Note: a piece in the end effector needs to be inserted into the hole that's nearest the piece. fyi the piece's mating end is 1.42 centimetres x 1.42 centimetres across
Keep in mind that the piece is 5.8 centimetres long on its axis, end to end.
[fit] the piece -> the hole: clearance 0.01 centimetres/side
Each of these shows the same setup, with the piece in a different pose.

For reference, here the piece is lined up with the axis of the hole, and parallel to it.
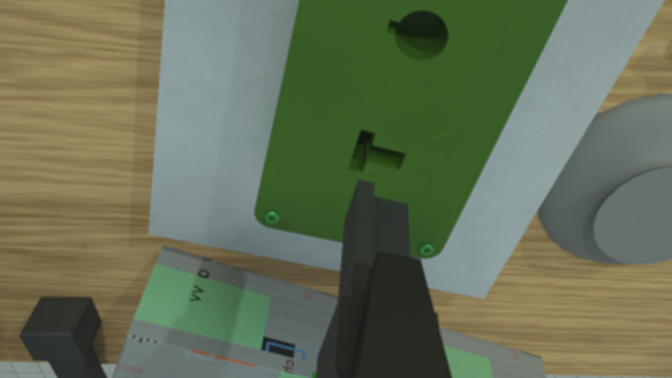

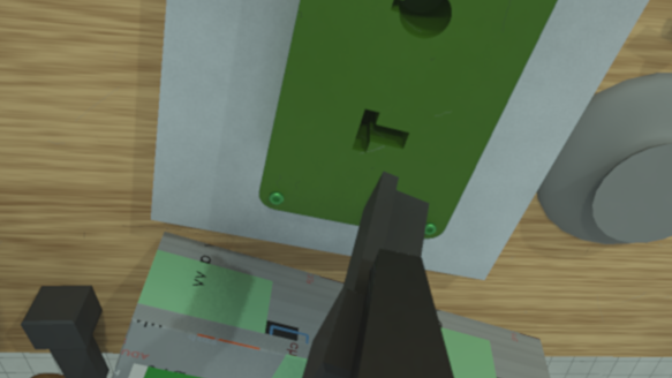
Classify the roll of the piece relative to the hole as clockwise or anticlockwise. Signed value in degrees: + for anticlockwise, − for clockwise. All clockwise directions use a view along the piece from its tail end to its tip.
-5
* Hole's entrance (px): [382, 135]
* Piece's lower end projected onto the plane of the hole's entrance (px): [395, 138]

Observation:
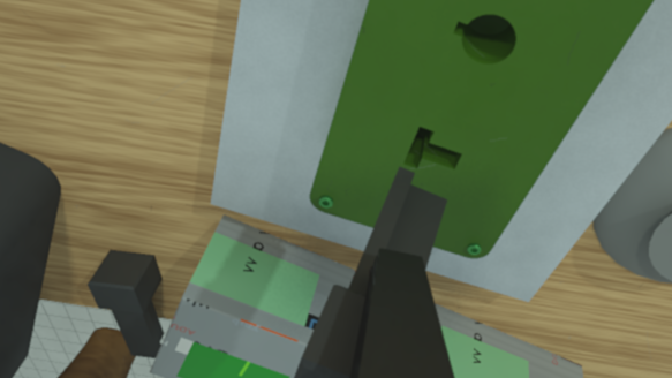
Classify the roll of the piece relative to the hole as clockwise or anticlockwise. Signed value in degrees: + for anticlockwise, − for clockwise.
1
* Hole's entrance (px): [434, 153]
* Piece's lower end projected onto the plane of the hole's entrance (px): [426, 140]

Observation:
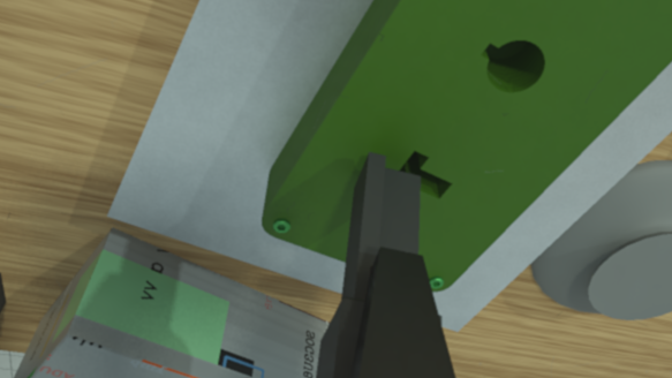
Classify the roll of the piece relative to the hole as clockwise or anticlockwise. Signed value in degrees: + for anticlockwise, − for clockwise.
14
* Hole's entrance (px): [422, 181]
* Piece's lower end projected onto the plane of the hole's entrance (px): [388, 166]

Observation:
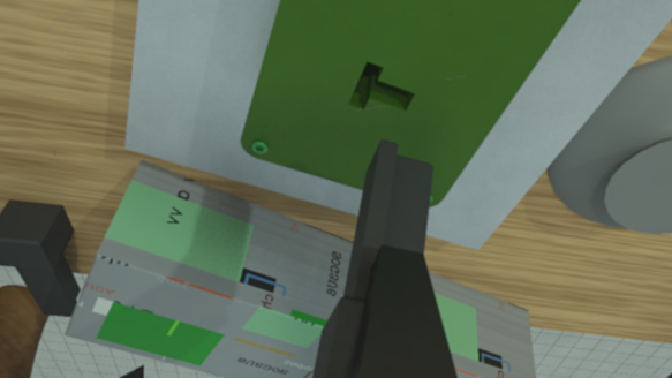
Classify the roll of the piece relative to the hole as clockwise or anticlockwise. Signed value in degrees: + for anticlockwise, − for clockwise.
5
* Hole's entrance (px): [384, 93]
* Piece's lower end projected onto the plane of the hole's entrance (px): [405, 111]

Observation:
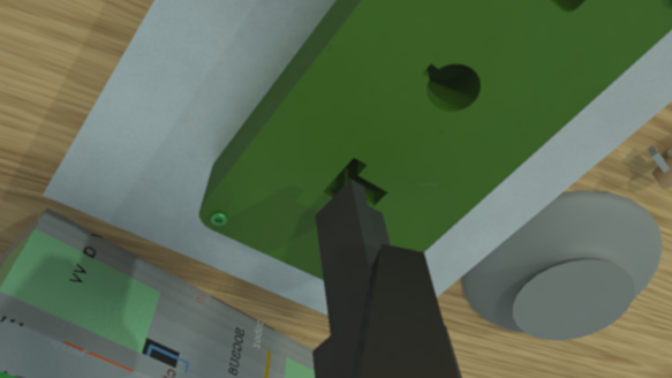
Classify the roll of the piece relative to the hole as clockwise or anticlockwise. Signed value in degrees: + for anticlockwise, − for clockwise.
-4
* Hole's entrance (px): [359, 187]
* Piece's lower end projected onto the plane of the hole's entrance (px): [353, 184]
